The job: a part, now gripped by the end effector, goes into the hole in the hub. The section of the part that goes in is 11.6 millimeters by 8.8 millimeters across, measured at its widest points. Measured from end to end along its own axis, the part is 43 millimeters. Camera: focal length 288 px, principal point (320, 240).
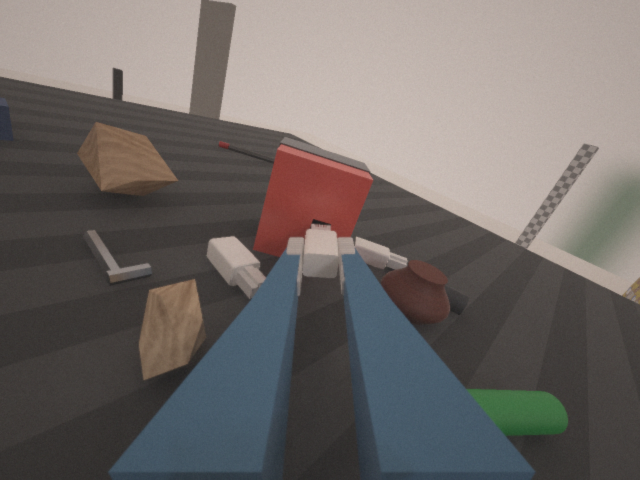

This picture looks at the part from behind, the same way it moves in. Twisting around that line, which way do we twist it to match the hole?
Clockwise.
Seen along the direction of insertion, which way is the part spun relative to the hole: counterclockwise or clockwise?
It's spun counterclockwise.
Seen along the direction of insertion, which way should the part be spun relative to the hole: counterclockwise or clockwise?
It should be spun clockwise.
